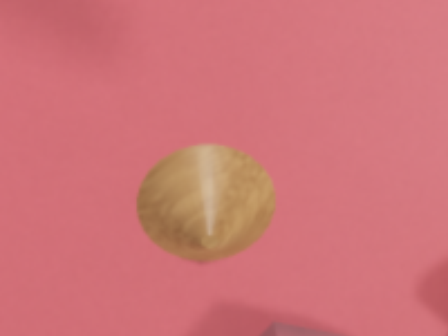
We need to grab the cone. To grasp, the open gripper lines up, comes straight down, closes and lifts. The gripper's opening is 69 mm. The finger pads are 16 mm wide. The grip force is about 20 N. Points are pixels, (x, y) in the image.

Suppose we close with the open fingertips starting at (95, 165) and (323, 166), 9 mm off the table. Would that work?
No
